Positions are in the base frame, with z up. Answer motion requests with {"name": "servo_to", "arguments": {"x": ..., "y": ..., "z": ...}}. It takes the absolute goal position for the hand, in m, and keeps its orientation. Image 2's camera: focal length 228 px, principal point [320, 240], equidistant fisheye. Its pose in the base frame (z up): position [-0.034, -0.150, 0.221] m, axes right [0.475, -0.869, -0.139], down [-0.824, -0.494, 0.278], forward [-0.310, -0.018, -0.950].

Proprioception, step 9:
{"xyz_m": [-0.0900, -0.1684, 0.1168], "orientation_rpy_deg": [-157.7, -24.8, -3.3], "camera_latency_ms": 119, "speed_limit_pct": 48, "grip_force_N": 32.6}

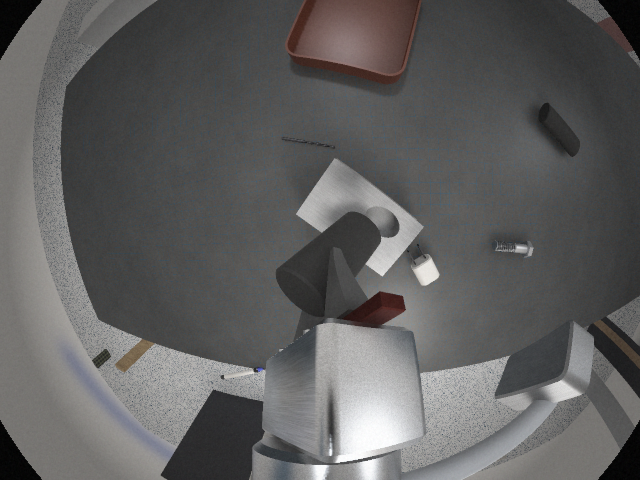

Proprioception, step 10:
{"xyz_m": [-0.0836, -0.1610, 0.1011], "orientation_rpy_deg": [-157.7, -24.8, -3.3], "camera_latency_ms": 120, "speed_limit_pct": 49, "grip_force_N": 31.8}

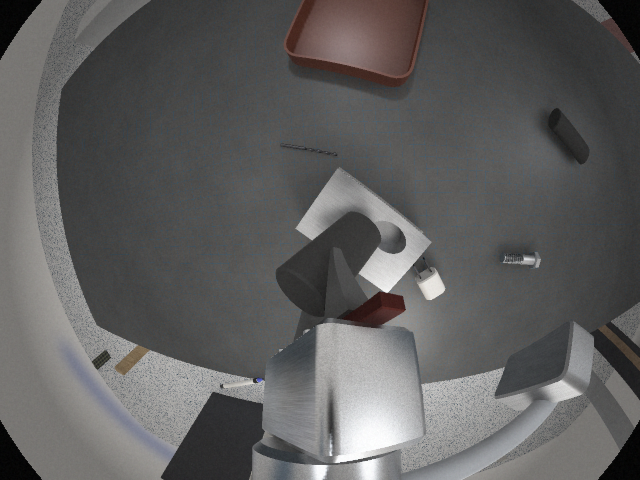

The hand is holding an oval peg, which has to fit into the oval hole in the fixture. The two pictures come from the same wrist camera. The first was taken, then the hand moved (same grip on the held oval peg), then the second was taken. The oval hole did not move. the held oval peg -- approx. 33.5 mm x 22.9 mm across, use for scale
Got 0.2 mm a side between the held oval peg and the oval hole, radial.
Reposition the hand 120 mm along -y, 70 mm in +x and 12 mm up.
{"name": "servo_to", "arguments": {"x": -0.0136, "y": -0.2810, "z": 0.1131}}
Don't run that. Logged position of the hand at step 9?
[-0.0900, -0.1684, 0.1168]
